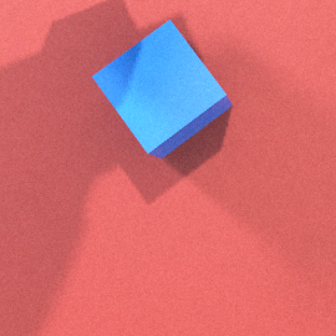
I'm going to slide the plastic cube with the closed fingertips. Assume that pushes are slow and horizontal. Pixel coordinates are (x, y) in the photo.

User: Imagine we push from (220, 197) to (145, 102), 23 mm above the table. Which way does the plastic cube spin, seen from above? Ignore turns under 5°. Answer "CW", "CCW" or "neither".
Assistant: CW
